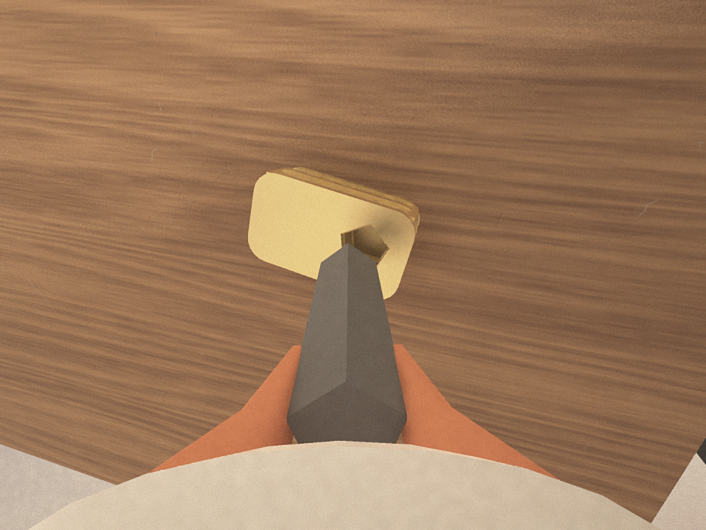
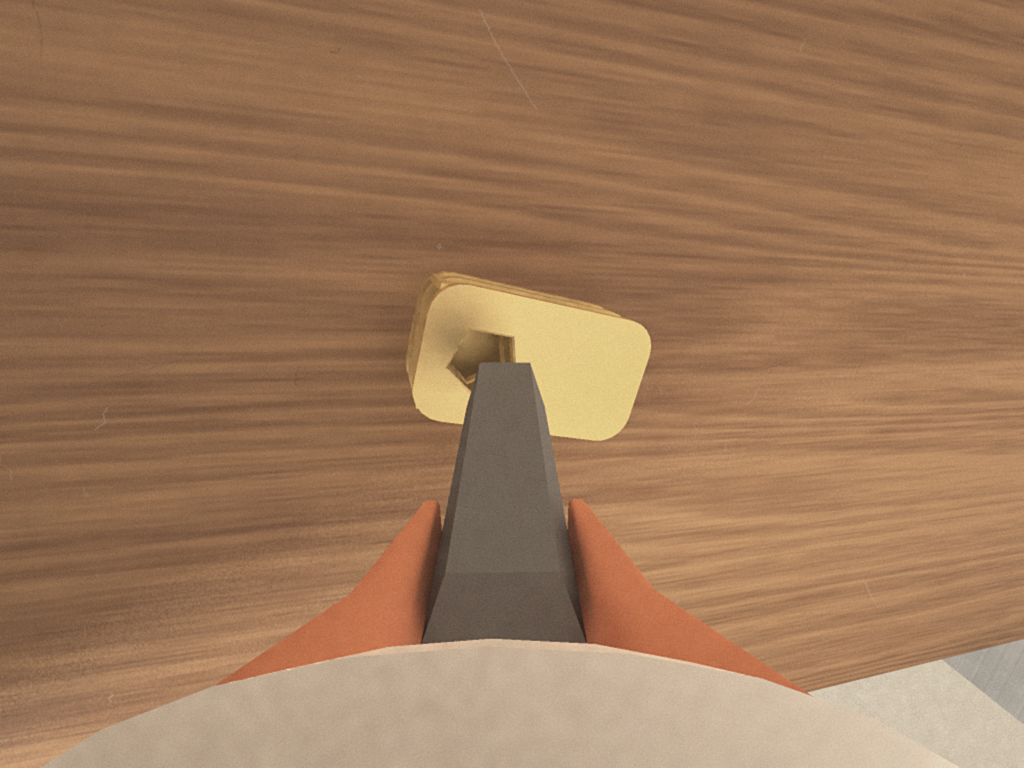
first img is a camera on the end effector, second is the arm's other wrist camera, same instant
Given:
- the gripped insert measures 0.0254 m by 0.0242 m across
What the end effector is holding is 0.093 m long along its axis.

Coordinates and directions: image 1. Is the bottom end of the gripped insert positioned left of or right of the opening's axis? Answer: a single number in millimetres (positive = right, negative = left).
0
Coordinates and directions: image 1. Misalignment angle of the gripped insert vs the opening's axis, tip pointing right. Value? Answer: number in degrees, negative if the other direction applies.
-15
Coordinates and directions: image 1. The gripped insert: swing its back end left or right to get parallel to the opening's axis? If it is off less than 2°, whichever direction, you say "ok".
Left
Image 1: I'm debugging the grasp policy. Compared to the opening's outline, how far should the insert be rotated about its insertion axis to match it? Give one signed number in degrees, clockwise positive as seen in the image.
15°
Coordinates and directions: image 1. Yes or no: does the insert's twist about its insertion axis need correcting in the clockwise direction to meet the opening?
Yes
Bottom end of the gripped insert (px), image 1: (348, 270)
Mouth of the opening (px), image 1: (363, 249)
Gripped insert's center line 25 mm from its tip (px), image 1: (348, 293)
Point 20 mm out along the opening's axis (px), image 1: (354, 261)
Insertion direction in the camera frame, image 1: [0.25, -0.35, 0.90]
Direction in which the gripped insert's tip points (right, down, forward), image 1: [-0.01, -0.35, 0.94]
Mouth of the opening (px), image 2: (484, 363)
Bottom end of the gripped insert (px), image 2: (505, 394)
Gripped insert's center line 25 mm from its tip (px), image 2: (505, 428)
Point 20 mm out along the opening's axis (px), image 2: (497, 380)
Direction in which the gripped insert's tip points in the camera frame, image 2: [-0.01, -0.35, 0.94]
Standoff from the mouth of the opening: 33 mm
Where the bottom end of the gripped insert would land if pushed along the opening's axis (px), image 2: (483, 364)
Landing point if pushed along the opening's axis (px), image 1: (363, 248)
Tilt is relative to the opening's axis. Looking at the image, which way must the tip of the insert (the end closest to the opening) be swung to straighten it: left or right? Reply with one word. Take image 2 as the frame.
left
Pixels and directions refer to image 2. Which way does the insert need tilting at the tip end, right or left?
Left
